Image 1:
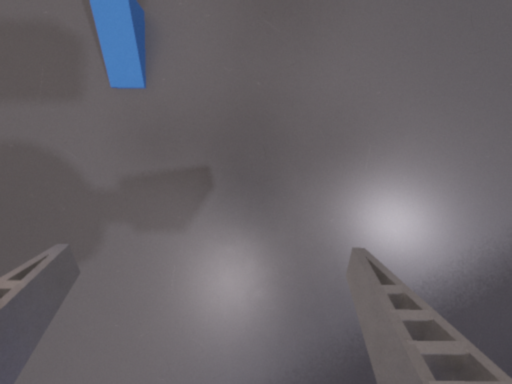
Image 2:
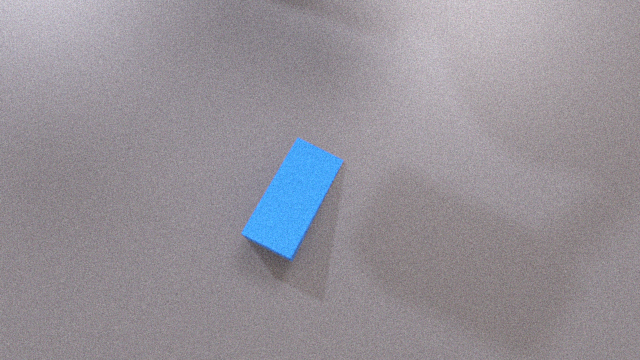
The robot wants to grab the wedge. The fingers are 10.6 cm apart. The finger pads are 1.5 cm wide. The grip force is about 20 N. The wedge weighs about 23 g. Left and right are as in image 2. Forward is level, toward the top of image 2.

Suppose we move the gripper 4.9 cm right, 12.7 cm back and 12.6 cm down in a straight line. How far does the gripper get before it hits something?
About 17.7 cm
